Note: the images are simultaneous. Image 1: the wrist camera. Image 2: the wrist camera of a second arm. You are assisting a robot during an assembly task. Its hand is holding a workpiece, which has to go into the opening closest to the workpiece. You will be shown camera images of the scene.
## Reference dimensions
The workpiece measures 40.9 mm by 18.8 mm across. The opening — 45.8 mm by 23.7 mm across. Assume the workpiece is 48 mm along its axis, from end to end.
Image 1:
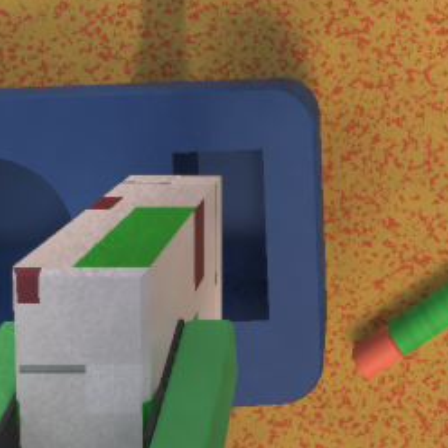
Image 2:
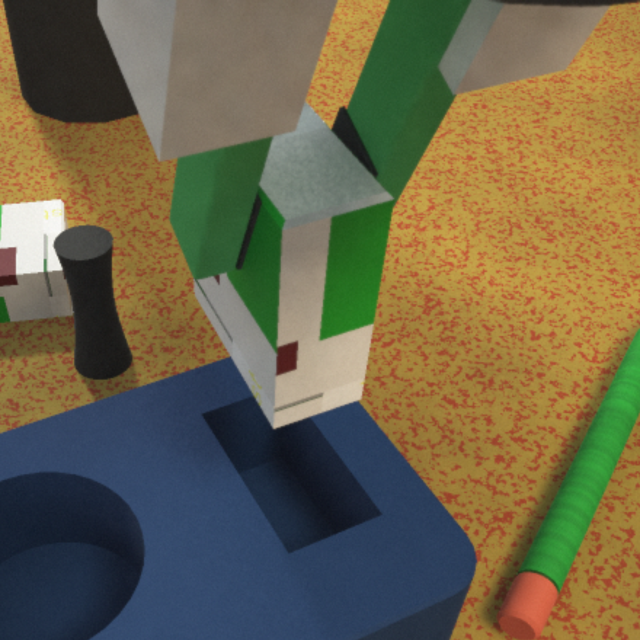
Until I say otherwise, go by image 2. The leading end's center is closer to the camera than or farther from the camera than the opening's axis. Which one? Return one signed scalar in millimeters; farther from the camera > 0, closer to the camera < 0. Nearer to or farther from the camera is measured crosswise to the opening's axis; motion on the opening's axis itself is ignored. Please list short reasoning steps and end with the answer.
Image 2: leading end at (273, 347), opening at (287, 461)
Image 1: leading end at (178, 268), opening at (221, 237)
Let g be the gap along the axis, d the offset away from image 2's camera, and s the offset to the right in image 2
s ≈ -4.3 mm
In image 2 it looks 23.4 mm out along the axis: 0.64 g + 0.76 d + 0.01 s = 23.4
In image 1 it looks 9.8 mm out along the axis: 0.35 g - 0.94 d - 0.05 s = 9.8
Solving: g = 33.8 mm, d = 2.4 mm
=> +2.4
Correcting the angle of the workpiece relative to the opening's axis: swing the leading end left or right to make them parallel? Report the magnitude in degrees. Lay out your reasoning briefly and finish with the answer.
Leading end at (273, 347)
30 mm back along its center line: (277, 229)
If it were straight, that would be at (277, 223)
The difference has a component of 0.5 px right
At about 5.58 px/mm, that's 0.5 / 5.58 = 0.1 mm
Its rear end leans asin(0.1 / 30) = 0° that way
=> 0°
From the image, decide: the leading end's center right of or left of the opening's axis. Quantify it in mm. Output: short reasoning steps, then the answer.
Leading end at (273, 347), opening at (287, 461)
Gap along the axis ≈ 33.6 mm
Pushed straight in, it lands at (269, 453)
Its miss has a component of 18.0 px left
Scale that way ≈ 4.25 px/mm
Offset = 18.0 / 4.25 = 4.2 mm
=> 4.2 mm left
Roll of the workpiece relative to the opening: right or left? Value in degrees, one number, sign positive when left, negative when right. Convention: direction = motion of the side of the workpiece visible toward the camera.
+3
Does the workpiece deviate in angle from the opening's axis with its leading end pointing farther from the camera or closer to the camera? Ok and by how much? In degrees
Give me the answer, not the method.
3° farther
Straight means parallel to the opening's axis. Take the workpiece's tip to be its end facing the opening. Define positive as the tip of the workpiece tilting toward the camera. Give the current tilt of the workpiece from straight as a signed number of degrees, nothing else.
-3
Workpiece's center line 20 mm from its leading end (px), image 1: (147, 314)
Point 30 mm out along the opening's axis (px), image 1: (194, 280)
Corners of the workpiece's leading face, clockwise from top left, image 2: (200, 300), (270, 279), (354, 400), (275, 427)
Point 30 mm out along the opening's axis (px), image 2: (292, 368)
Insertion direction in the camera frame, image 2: [0.01, 0.67, 0.75]
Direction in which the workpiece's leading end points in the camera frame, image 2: [0.01, 0.62, 0.78]
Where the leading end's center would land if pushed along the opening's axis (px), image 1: (210, 222)
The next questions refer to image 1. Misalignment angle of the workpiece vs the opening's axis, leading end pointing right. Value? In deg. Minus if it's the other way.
+1
